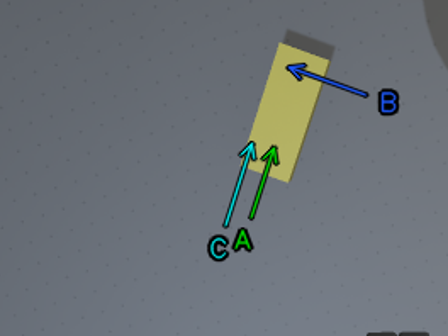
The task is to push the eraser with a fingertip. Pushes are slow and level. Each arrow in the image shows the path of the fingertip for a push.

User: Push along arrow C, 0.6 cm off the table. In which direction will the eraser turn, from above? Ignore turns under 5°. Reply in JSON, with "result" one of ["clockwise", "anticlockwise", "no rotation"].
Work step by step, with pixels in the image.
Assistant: The push goes from (225, 225) to (251, 143).
In the image, it goes mostly up.
The center of mass is at (285, 113).
The push's line passes left of the center of mass.
Pushing up, left of the center of mass, turns it clockwise.
Answer: {"result": "clockwise"}
